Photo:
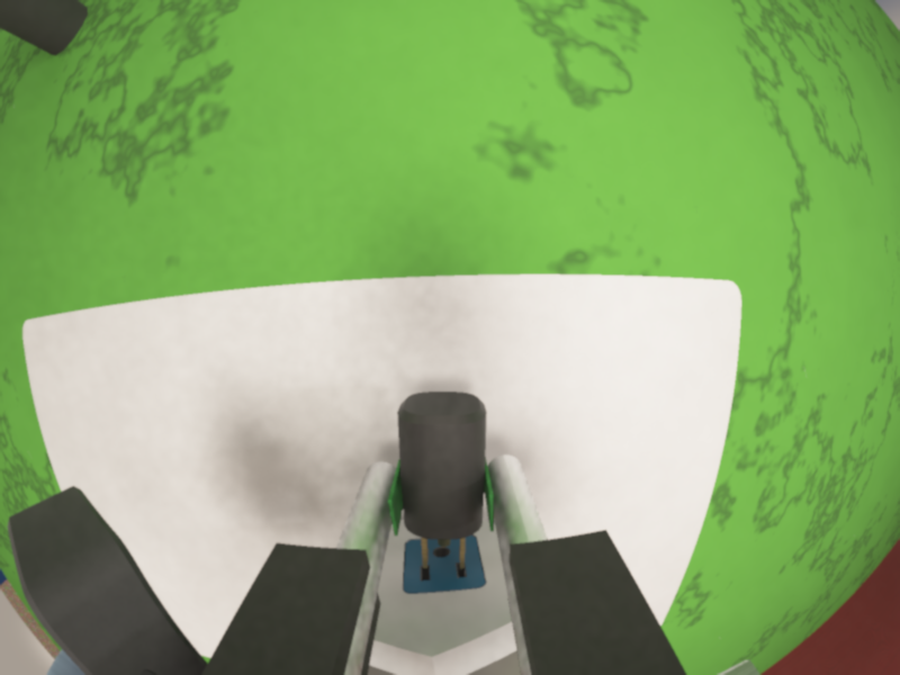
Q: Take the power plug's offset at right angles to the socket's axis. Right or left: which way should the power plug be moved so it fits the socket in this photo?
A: left
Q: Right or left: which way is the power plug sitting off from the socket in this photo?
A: right
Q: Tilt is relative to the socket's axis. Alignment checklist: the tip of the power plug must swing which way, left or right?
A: right
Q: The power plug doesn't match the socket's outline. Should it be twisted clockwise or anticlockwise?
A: anticlockwise
